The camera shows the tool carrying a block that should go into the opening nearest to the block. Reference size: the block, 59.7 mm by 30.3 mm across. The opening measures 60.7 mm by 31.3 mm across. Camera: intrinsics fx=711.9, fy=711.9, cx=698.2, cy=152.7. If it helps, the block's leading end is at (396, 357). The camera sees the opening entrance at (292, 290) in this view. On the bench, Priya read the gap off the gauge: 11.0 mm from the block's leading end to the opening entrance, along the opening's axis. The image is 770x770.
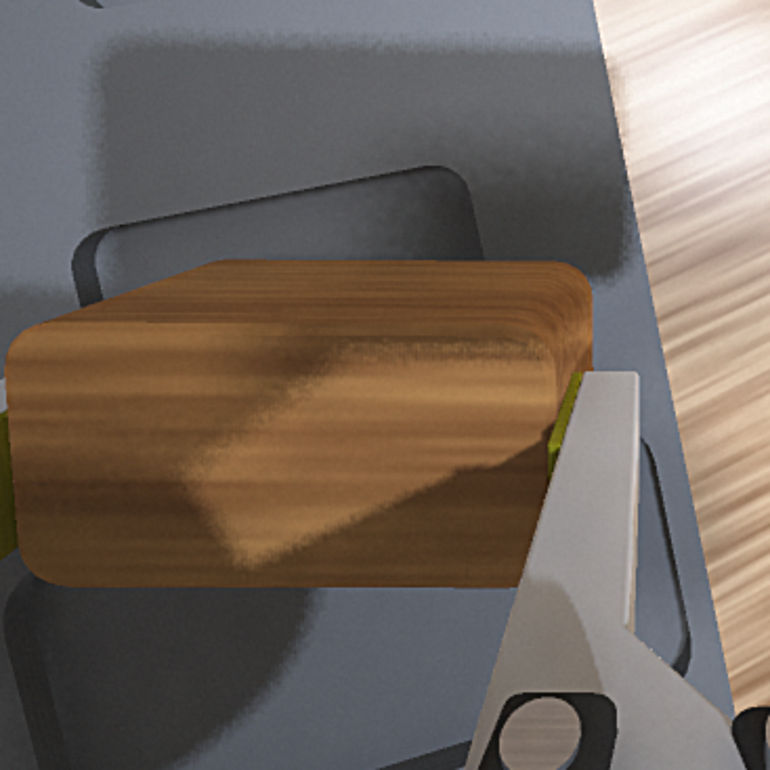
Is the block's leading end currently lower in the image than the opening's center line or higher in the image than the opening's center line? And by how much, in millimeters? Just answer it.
8.5 mm lower
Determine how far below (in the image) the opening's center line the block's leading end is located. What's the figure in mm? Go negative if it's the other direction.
8.5
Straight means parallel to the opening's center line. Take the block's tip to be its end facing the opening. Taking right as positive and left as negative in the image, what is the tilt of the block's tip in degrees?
8°
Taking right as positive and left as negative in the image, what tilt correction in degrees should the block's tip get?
-8°
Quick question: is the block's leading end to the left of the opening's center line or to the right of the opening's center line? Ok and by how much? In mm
18.6 mm right
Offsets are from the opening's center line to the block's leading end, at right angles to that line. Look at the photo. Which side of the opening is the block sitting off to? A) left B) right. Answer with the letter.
B
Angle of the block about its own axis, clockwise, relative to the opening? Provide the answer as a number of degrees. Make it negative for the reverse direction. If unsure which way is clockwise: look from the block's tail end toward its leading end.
11
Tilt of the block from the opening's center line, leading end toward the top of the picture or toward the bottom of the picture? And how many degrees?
3° up
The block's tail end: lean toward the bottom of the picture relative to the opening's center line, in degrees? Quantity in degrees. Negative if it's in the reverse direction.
3
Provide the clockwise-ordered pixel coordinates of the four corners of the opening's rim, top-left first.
(62, 236), (462, 158), (501, 339), (110, 430)
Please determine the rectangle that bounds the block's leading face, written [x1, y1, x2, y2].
[199, 264, 588, 447]
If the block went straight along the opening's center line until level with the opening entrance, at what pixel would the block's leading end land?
(413, 336)
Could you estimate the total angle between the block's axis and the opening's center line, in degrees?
9
